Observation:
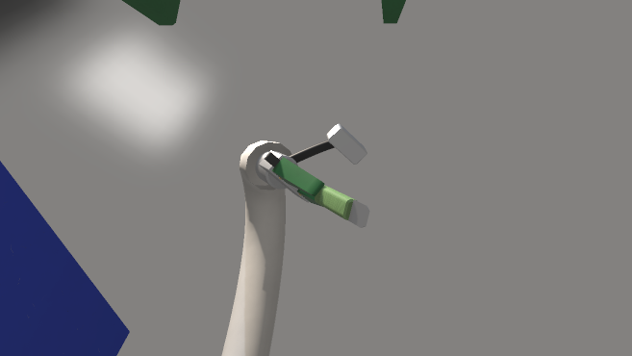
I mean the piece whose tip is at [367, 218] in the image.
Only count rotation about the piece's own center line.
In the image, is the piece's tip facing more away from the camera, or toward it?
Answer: toward

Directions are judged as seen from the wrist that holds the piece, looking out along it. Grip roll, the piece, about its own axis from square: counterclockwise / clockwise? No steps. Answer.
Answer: clockwise

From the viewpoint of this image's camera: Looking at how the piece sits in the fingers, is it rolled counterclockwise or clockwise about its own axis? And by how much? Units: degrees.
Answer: 27 degrees counterclockwise

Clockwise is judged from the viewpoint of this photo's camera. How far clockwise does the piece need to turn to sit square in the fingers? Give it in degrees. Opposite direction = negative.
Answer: 27

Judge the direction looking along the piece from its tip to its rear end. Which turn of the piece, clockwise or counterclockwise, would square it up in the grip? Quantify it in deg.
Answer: 27 degrees clockwise
